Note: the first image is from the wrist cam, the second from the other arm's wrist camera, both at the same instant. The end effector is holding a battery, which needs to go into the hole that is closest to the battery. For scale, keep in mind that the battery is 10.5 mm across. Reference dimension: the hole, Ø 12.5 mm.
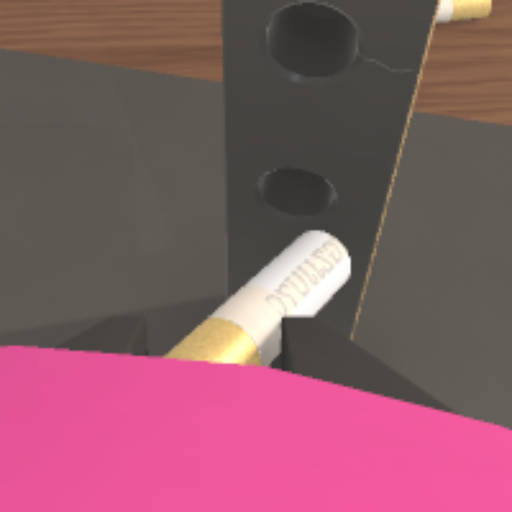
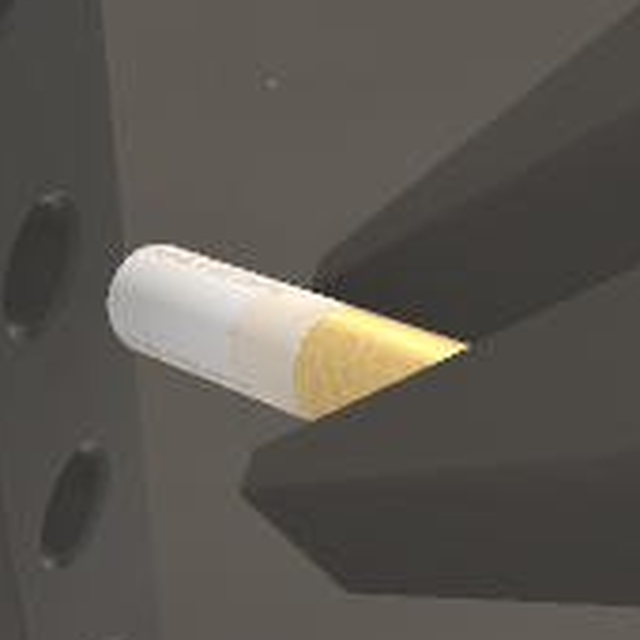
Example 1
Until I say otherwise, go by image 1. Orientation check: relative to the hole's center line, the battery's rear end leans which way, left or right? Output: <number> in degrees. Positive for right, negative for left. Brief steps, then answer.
Tip at (323, 258)
30 mm back along its center line: (219, 359)
If it were straight, that would be at (297, 434)
The difference has a component of 88.1 px left
At about 7.3 px/mm, that's 88.1 / 7.3 = 12.1 mm
Its rear end leans asin(12.1 / 30) = 24° that way, so its tip points right
Final answer: -24
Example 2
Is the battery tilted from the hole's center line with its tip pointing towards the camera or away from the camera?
away
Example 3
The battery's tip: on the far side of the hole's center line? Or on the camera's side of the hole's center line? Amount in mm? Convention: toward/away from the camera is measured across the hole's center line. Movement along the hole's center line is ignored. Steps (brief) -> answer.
Image 1: tip at (323, 258), hole at (295, 196)
Image 2: tip at (152, 297), hole at (43, 268)
Let g be the gap along the axis, d the offset away from image 1's camera, and s the offset to the right in image 1
s ≈ 6.2 mm
In image 1 it looks 9.2 mm out along the axis: 0.78 g + 0.62 d - 0.02 s = 9.2
In image 2 it looks -0.3 mm across the axis (down is positive): 0.72 d - 0.69 s = -0.3
Solving: g = 7.6 mm, d = 5.5 mm
Final answer: far side, 5.5 mm
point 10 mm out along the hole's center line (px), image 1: (286, 244)
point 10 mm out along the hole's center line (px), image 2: (143, 297)
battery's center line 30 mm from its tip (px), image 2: (357, 373)
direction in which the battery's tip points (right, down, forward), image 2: [-0.72, -0.27, 0.65]
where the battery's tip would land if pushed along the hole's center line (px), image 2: (81, 276)
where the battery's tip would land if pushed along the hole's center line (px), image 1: (328, 222)
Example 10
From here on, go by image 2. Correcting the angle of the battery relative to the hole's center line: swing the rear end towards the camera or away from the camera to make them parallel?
away
